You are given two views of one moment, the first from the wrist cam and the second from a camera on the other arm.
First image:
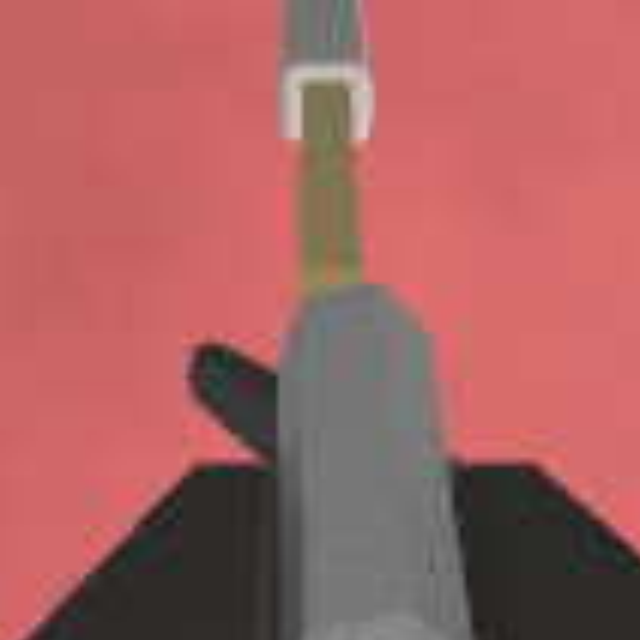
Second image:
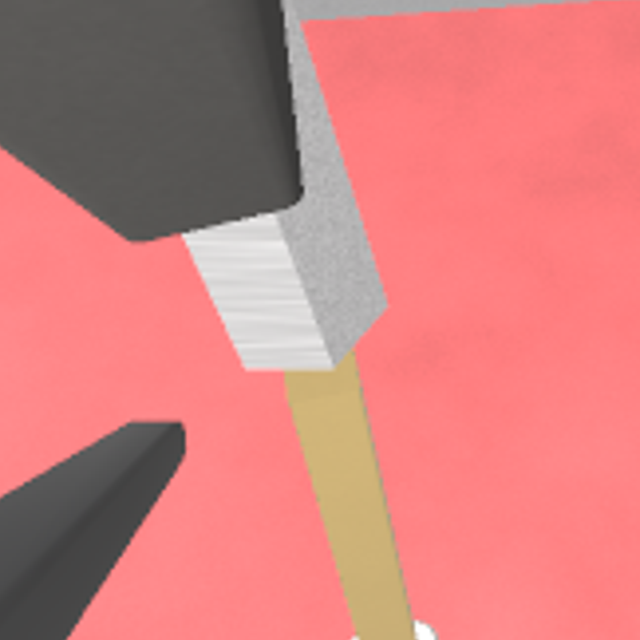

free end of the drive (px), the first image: (331, 298)
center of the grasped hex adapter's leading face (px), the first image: (353, 345)
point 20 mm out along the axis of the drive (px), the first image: (333, 399)
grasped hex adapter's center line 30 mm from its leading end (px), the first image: (369, 560)
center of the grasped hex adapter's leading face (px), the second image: (303, 310)
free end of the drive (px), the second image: (320, 369)
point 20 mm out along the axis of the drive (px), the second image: (278, 204)
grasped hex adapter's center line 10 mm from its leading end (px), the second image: (270, 226)
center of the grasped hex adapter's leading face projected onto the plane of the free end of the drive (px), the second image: (322, 386)
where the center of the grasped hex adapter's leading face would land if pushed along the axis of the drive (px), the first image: (351, 298)
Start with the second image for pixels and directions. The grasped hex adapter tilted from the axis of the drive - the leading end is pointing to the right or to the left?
right
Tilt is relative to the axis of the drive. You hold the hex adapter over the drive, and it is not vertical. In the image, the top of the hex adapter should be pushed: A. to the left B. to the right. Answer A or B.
B
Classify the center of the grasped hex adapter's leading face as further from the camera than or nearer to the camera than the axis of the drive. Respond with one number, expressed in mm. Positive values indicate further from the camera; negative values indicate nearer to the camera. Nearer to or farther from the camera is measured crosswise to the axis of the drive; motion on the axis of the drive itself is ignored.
-2
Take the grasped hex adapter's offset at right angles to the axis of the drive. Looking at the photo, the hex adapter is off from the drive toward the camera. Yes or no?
Yes
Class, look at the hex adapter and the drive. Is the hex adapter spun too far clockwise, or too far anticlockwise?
clockwise
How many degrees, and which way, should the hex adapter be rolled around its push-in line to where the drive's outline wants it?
16.0° counterclockwise.
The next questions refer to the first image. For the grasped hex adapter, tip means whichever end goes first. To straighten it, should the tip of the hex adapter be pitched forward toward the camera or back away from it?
The tip should be pitched back away from the camera.
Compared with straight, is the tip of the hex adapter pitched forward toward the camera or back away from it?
The tip is pitched forward toward the camera.
